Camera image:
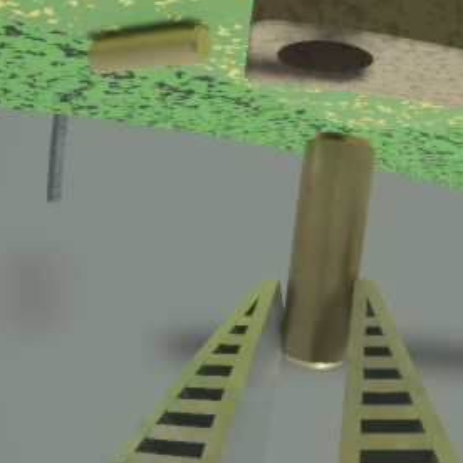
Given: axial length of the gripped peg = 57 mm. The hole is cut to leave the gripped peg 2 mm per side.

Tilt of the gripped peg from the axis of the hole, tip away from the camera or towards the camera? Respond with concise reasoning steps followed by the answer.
Tip at (342, 137)
50 mm back along its center line: (316, 334)
If it were straight, that would be at (330, 338)
The difference has a component of 2.4 px away from the camera
At about 0.87 px/mm, that's 2.4 / 0.87 = 2.8 mm
Its rear end leans asin(2.8 / 50) = 3° that way, so its tip points towards the camera
=> Towards
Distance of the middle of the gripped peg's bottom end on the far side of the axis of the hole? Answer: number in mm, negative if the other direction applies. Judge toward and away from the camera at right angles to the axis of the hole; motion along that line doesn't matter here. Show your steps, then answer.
Tip at (342, 137), hole at (325, 57)
Gap along the axis ≈ 16.1 mm
Pushed straight in, it lands at (347, 75)
Its miss has a component of 16.4 px away from the camera
Scale that way ≈ 1.29 px/mm
Offset = 16.4 / 1.29 = 12.7 mm
=> 12.7
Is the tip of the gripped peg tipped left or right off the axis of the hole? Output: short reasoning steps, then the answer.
Tip at (342, 137)
50 mm back along its center line: (316, 334)
If it were straight, that would be at (330, 338)
The difference has a component of 14.2 px left
At about 3.94 px/mm, that's 14.2 / 3.94 = 3.6 mm
Its rear end leans asin(3.6 / 50) = 4° that way, so its tip points right
=> Right
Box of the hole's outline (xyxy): [276, 40, 373, 72]
